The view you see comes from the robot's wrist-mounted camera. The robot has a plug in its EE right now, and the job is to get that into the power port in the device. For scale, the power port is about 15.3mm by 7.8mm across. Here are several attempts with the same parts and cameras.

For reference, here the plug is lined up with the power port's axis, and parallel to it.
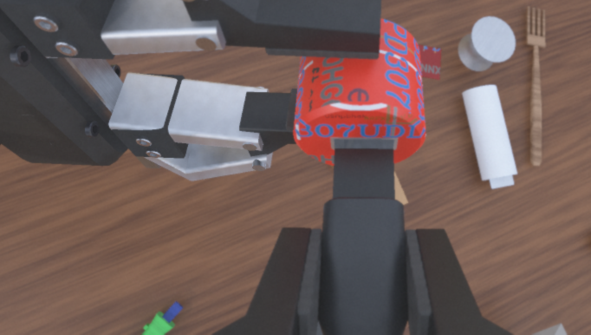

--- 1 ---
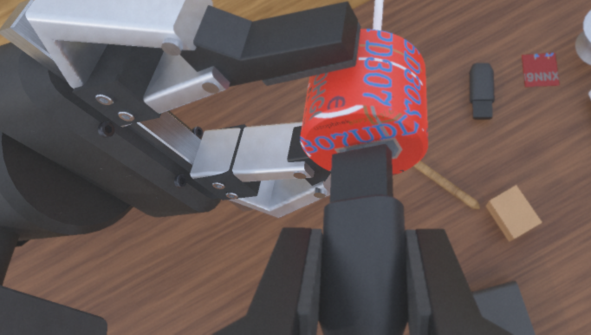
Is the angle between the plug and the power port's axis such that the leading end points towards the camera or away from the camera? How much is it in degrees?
5.1 degrees towards
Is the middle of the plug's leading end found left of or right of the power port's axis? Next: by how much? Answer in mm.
2 mm left
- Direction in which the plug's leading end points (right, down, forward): [0.00, -0.86, 0.51]

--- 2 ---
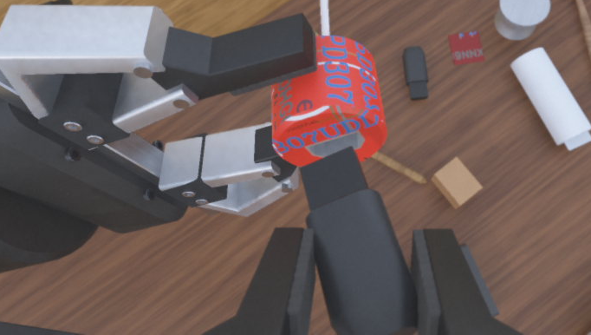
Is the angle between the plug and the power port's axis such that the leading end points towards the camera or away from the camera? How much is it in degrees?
4.3 degrees away
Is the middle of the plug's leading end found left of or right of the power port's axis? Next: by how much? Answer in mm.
2 mm left
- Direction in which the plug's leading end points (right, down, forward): [-0.29, -0.75, 0.59]
